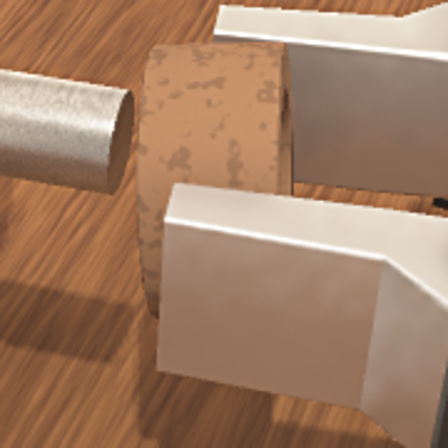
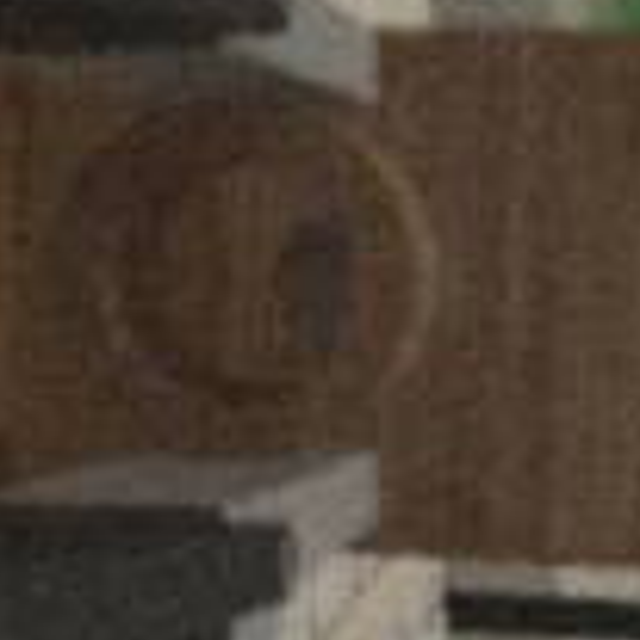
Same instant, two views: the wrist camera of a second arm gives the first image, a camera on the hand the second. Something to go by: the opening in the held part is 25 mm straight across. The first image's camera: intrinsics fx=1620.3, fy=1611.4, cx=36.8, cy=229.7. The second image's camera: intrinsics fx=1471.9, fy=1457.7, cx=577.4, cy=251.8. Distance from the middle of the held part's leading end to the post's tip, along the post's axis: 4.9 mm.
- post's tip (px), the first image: (121, 143)
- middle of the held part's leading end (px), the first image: (156, 182)
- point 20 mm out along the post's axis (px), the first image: (272, 168)
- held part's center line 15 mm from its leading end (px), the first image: (270, 181)
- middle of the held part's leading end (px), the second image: (271, 272)
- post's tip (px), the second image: (332, 276)
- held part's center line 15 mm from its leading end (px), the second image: (234, 279)
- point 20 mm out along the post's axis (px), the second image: (266, 259)
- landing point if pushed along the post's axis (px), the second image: (287, 276)
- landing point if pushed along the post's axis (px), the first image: (120, 175)
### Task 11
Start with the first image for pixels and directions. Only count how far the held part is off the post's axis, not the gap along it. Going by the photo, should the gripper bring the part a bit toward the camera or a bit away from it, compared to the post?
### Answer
A bit toward the camera, 3.1 mm.
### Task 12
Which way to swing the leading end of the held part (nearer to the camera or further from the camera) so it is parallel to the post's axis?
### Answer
further
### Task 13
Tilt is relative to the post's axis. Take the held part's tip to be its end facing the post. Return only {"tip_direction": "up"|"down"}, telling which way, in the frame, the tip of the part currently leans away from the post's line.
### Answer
{"tip_direction": "down"}
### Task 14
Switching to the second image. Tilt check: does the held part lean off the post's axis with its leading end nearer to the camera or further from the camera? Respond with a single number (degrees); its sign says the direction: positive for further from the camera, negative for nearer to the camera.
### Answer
8.7
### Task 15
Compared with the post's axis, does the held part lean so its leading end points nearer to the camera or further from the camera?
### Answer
further
